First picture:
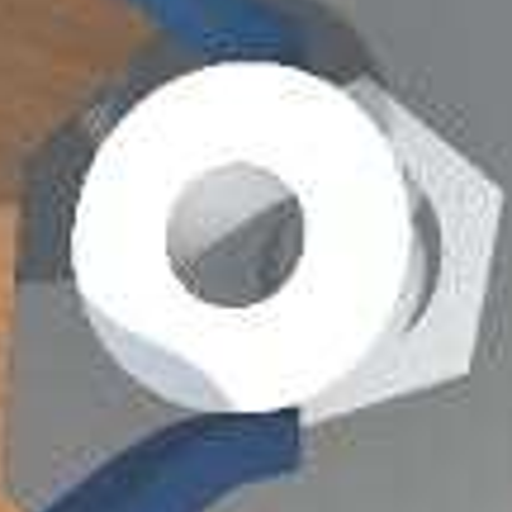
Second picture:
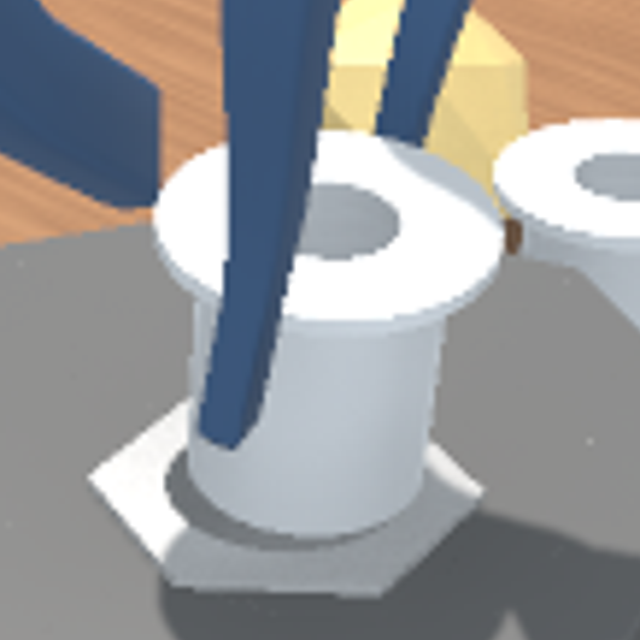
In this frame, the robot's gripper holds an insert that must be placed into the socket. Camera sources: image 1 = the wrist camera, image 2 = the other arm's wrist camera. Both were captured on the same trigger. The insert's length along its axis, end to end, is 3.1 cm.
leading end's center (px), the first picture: [317, 268]
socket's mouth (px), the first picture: [333, 252]
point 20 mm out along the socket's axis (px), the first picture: [298, 242]
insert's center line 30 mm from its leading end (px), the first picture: [238, 236]
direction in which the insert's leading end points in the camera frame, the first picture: [0.32, 0.04, 0.95]
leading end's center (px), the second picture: [305, 460]
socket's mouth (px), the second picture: [284, 483]
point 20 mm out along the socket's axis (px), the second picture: [290, 327]
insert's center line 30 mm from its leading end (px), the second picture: [327, 231]
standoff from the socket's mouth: 2.1 mm
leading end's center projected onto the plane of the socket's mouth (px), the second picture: [304, 476]
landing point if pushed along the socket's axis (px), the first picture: [320, 269]
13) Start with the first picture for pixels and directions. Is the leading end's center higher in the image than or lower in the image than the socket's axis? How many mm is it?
lower, 2.2 mm
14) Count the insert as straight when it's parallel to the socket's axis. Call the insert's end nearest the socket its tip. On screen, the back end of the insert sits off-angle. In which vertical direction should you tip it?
Down
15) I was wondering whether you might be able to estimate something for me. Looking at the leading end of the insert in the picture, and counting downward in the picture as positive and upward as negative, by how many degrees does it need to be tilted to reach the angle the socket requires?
-4°
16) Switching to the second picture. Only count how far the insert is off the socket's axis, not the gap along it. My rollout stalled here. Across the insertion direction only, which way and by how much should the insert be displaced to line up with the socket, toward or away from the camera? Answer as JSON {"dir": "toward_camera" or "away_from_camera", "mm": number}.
{"dir": "toward_camera", "mm": 1.5}
